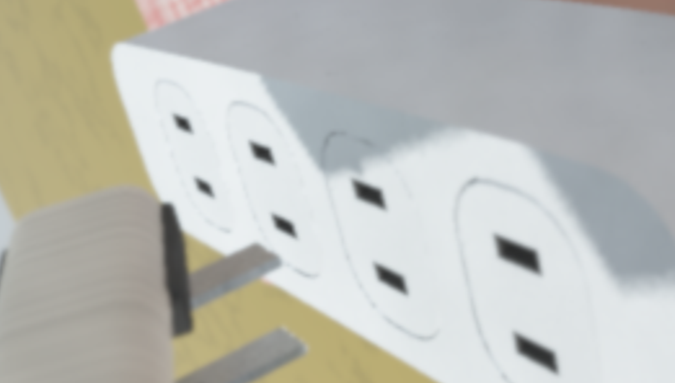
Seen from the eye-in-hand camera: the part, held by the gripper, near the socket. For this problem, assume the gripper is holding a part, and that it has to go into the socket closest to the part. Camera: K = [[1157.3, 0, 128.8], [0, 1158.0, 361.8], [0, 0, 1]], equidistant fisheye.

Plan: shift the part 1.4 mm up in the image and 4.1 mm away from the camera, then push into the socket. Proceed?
Not yet. Turn the part 3° counterclockwise, as seen from its rear end. Then make that move, and guide it straight in.
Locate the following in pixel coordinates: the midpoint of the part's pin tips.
[284, 296]
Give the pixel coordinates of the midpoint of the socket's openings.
[379, 236]
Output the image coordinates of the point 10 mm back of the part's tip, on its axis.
[215, 331]
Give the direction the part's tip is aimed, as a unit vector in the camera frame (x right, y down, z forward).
[0.88, -0.44, 0.19]
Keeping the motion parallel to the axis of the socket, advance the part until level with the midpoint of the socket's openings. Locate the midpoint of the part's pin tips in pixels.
[396, 241]
